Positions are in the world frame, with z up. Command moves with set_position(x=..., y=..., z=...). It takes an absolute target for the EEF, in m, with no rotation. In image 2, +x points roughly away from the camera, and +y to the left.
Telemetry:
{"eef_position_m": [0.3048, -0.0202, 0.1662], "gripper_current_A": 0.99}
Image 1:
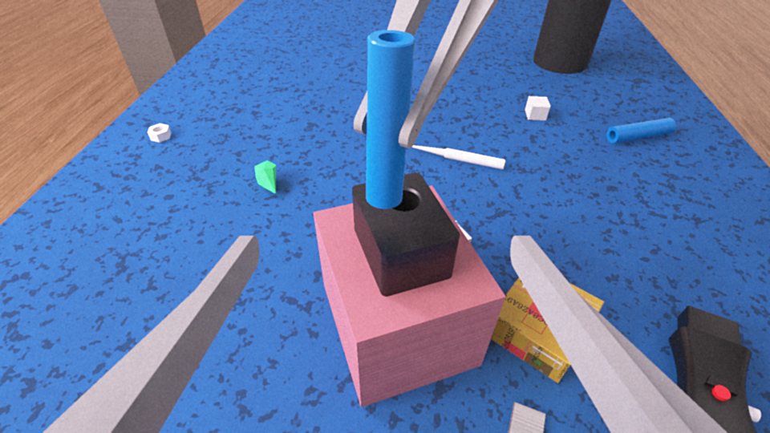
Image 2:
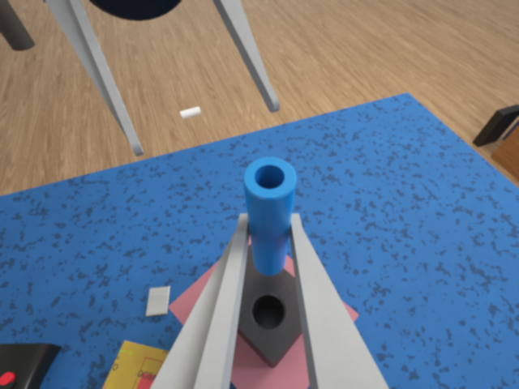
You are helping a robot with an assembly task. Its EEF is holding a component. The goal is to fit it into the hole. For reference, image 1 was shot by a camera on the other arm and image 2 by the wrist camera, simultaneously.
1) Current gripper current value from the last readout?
0.99 A

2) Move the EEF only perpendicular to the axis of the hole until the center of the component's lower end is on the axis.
set_position(x=0.2827, y=-0.0191, z=0.1662)
